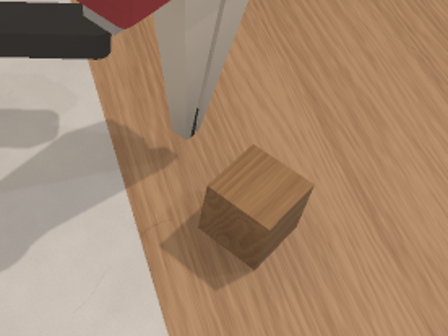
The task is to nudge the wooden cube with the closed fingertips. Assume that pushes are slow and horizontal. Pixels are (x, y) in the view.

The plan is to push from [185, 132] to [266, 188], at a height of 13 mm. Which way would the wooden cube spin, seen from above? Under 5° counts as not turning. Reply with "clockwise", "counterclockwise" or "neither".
clockwise

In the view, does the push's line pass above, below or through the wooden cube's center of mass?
Above it
